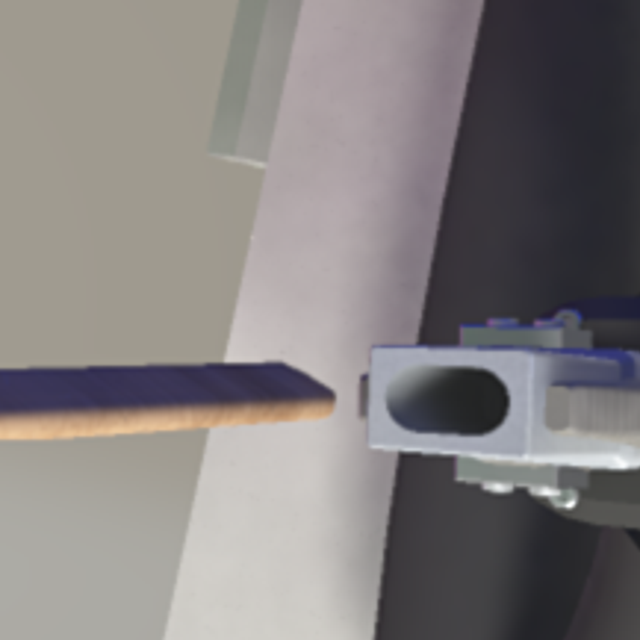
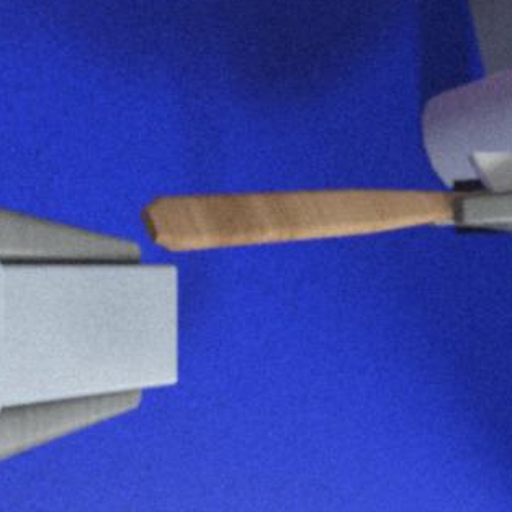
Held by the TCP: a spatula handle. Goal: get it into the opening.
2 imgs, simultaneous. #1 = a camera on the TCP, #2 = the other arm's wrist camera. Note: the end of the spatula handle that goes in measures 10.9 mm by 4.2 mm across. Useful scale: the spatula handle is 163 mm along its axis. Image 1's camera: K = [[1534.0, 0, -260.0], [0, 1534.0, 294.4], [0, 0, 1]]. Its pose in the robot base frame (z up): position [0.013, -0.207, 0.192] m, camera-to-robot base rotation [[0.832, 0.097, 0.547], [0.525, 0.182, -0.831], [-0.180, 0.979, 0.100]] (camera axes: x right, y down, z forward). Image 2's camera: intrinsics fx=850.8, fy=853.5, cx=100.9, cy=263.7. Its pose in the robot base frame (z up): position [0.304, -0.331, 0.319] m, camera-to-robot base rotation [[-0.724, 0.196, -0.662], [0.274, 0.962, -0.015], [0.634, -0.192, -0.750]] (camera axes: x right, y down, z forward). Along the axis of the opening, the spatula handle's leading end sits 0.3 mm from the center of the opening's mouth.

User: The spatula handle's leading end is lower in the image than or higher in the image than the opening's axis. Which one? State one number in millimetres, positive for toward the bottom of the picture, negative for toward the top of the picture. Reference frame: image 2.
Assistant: -17

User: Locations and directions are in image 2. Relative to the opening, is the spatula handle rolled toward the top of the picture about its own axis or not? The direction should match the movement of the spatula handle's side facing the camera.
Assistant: Yes

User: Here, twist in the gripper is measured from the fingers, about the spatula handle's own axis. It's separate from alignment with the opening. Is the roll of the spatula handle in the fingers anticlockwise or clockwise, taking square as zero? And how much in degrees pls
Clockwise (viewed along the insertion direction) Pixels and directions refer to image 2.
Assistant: 29° clockwise

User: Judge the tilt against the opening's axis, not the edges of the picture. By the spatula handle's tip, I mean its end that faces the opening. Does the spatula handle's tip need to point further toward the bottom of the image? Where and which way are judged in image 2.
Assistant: No

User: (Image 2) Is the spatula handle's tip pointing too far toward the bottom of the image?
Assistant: Yes

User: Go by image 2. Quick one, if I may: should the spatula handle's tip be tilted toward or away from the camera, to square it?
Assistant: Toward

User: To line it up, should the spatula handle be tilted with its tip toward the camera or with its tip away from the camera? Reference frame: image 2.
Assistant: Tilt it 3° with its tip toward the camera.

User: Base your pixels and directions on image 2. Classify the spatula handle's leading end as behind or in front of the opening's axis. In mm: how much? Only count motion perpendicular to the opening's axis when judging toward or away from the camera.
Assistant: 0 mm
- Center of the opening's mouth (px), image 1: (445, 399)
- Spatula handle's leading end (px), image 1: (315, 389)
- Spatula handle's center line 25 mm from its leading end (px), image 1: (212, 394)
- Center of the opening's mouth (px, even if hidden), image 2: (149, 322)
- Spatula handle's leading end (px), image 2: (149, 224)
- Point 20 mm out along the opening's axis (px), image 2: (224, 317)
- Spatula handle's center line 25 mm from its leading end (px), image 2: (245, 218)
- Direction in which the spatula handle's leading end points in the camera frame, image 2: [-0.79, 0.08, -0.61]
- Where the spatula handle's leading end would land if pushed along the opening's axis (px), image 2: (147, 224)
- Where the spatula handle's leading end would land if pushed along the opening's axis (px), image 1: (316, 389)
